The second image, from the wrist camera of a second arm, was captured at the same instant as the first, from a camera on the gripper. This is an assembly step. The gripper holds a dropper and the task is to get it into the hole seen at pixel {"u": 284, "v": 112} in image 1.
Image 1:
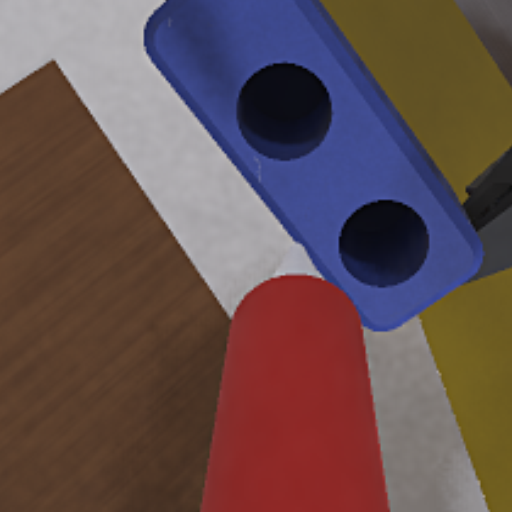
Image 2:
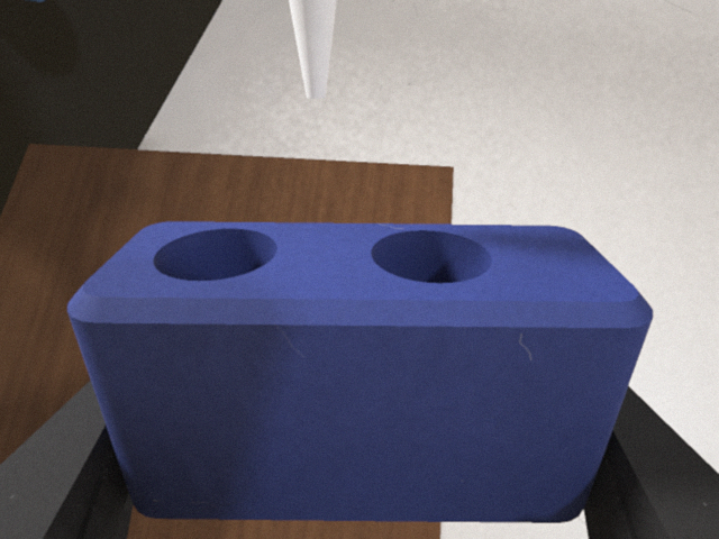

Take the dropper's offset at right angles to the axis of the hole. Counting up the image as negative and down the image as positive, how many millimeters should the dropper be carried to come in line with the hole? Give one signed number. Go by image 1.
-16.0 mm
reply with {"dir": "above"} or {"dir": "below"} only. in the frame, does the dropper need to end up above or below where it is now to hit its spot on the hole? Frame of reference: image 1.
{"dir": "above"}
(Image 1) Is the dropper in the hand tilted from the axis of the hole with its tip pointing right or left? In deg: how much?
0°
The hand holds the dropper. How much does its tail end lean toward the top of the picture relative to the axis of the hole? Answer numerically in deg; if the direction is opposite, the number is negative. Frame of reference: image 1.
0
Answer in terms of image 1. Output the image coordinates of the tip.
(296, 250)
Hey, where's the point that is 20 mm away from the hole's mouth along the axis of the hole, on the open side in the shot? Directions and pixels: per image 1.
(282, 141)
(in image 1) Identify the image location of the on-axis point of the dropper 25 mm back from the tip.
(296, 316)
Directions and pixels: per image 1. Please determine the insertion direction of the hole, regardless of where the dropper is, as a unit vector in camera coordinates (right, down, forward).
[0.01, -0.44, 0.90]
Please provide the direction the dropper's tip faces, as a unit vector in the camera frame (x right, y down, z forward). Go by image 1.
[0.01, -0.44, 0.90]
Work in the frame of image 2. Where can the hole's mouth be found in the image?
(430, 253)
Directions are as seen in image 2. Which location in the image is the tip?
(316, 97)
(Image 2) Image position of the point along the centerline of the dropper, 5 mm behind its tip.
(314, 50)
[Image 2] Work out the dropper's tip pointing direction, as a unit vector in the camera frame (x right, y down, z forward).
[-0.01, 0.88, 0.47]
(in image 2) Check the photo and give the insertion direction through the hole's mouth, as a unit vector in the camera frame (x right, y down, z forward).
[-0.01, 0.88, 0.47]
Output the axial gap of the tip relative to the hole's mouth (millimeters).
16.5 mm
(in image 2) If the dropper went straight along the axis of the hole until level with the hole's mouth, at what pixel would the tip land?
(320, 226)
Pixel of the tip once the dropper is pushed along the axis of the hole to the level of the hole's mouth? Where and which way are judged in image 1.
(296, 217)
